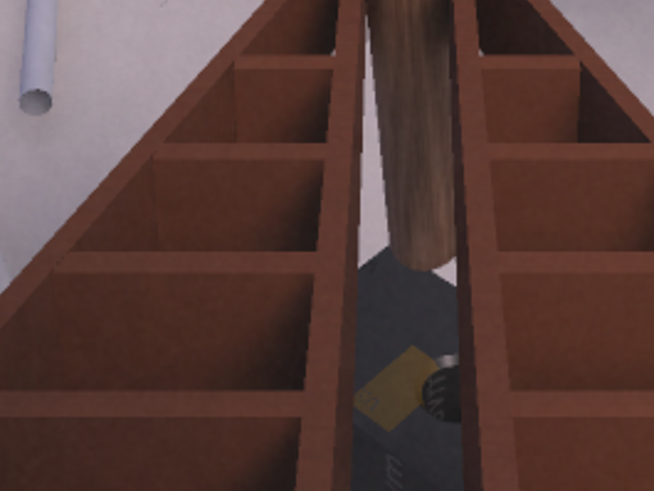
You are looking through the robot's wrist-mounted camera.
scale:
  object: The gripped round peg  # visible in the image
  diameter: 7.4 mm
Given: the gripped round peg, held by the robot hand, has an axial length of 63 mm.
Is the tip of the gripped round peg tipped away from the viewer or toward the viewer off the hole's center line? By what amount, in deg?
Away, 14°
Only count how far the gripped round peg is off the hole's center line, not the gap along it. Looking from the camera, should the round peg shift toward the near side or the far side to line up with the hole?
Near side
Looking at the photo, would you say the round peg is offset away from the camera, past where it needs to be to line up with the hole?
Yes
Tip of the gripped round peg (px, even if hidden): (425, 245)
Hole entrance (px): (457, 388)
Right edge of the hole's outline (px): (493, 389)
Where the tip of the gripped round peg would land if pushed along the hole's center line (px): (424, 361)
